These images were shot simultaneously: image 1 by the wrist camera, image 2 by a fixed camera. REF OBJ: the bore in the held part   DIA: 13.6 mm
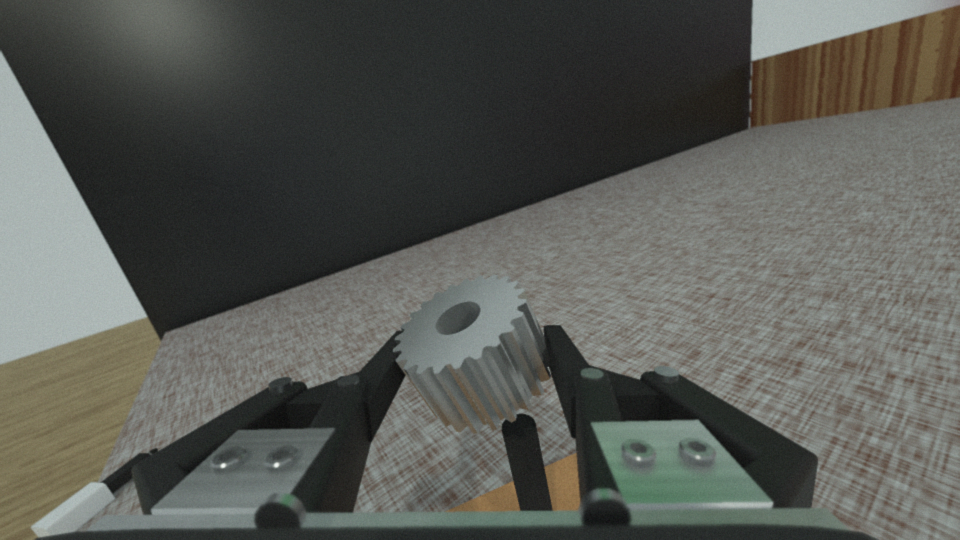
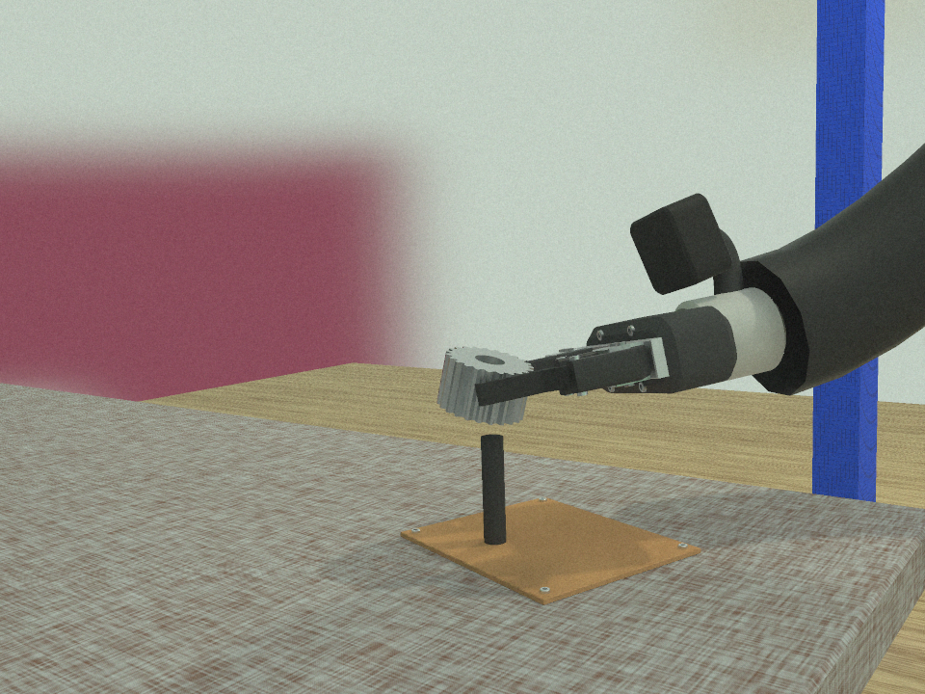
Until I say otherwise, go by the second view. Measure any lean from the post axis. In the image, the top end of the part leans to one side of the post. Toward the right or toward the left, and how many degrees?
Toward the right, 12.7°

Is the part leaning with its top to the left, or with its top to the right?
Top to the right

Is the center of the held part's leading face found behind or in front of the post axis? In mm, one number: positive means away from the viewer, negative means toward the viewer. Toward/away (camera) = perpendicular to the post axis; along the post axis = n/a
-8

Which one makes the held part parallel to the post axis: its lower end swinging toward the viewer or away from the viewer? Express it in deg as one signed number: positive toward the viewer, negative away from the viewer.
7.8

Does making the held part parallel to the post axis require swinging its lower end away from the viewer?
no

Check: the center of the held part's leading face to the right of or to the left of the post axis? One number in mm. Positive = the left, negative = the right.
5

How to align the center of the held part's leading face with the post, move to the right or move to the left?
right
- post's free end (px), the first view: (518, 426)
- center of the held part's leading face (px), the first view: (489, 374)
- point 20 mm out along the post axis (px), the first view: (506, 369)
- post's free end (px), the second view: (491, 436)
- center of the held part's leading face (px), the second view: (480, 408)
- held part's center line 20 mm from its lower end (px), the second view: (488, 366)
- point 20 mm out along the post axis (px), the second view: (490, 393)
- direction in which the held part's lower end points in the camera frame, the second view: [-0.18, 0.95, 0.25]
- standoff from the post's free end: 15 mm
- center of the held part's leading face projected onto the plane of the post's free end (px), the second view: (481, 440)
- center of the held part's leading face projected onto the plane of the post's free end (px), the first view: (498, 412)

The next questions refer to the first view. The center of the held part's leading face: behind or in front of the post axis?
behind

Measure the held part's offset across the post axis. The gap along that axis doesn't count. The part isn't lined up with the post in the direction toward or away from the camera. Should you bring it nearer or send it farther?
Nearer
